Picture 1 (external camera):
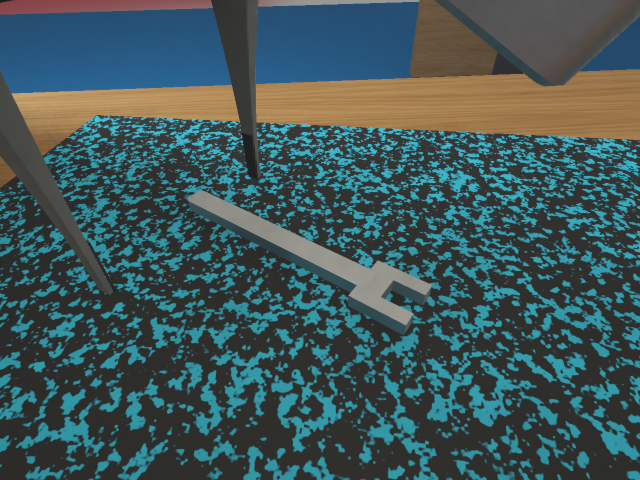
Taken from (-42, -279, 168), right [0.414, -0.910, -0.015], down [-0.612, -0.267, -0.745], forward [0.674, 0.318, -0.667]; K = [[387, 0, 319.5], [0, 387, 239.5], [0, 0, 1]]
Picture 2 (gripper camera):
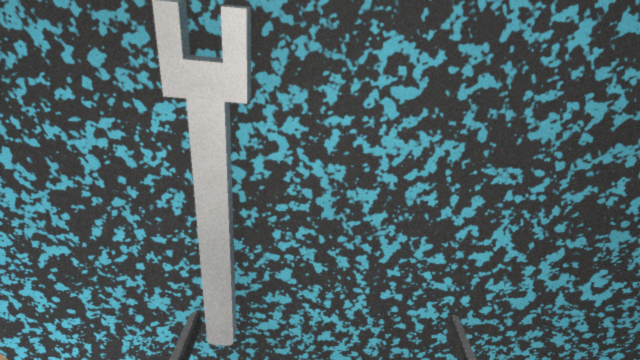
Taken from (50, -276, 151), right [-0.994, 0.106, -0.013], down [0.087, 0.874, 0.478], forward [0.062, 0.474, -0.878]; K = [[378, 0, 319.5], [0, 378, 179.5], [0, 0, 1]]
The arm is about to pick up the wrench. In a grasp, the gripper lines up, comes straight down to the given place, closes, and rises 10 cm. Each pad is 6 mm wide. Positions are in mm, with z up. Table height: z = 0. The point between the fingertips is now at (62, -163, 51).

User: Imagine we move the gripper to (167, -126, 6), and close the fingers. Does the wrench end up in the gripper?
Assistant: No.

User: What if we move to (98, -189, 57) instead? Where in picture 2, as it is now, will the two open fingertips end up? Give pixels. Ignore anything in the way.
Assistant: (72, 284) and (347, 287)

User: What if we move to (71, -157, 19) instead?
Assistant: (205, 272) and (406, 274)

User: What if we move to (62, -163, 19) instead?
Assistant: (221, 261) and (426, 263)

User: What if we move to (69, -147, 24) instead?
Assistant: (212, 296) and (412, 298)
